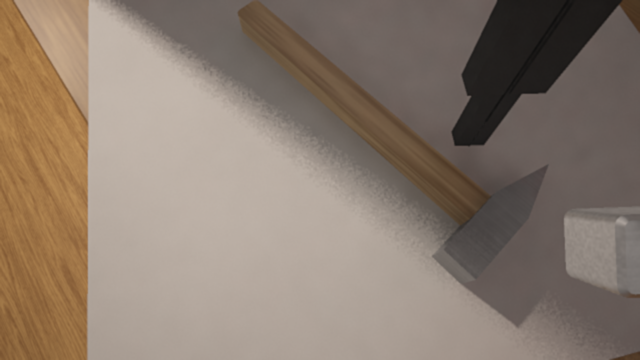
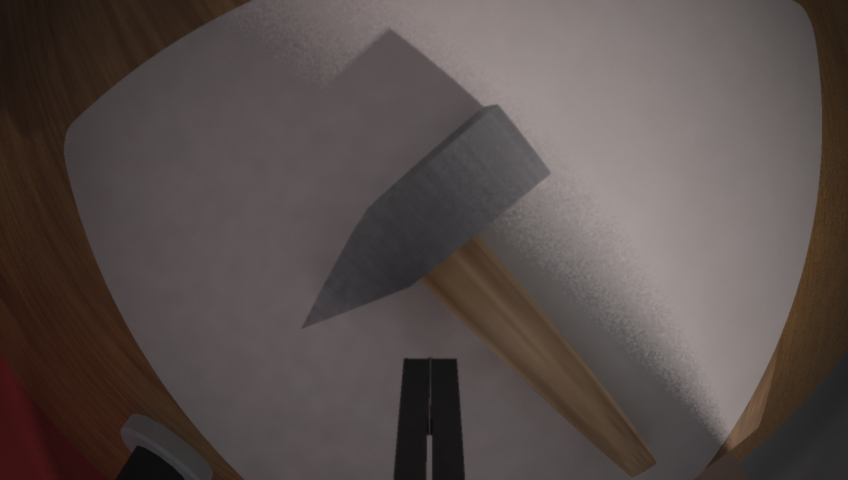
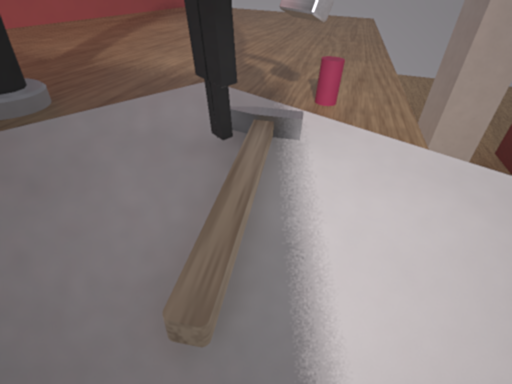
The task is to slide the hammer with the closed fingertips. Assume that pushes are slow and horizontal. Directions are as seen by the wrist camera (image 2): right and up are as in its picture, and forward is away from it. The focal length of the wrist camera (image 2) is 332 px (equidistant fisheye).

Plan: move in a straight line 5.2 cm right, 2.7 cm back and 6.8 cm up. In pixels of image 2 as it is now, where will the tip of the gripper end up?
[600, 173]

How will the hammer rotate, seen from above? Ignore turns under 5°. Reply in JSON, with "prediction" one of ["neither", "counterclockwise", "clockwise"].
{"prediction": "counterclockwise"}
